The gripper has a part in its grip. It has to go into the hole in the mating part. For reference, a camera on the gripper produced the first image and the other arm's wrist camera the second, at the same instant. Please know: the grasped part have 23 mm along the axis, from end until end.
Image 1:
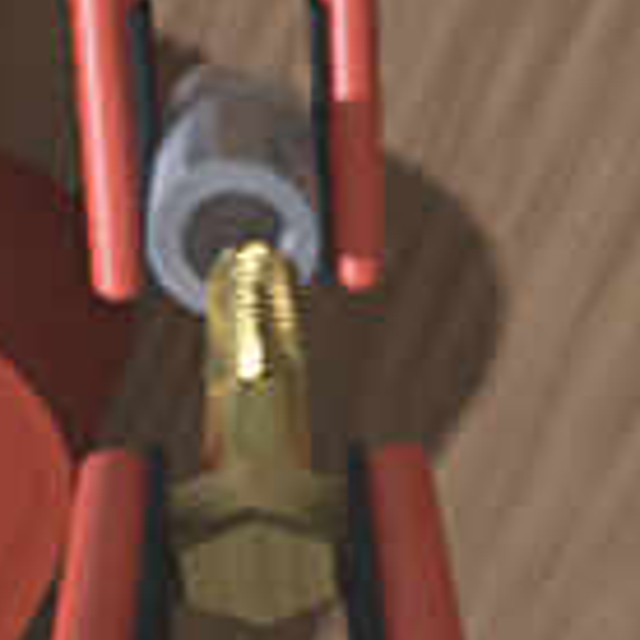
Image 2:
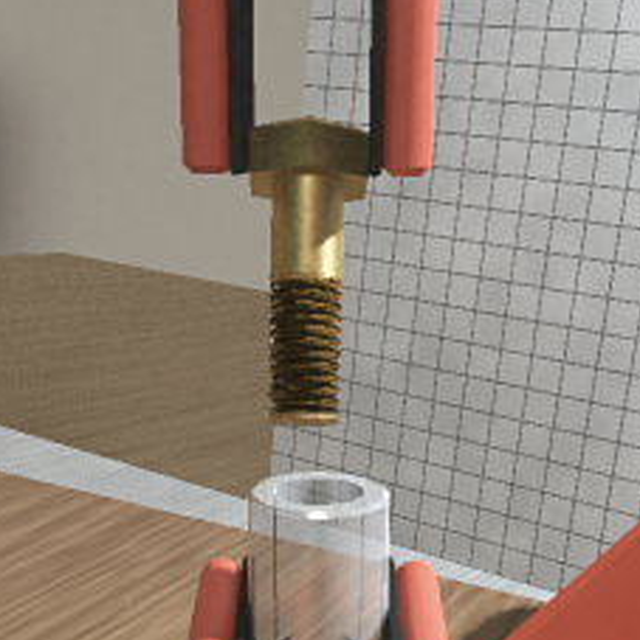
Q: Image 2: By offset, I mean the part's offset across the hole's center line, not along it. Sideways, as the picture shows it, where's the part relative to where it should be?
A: Too far left

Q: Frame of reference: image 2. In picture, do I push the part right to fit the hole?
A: Yes

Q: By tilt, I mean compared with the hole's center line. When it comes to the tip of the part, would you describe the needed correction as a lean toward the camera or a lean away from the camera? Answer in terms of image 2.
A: Away

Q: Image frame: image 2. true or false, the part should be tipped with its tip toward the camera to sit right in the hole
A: false
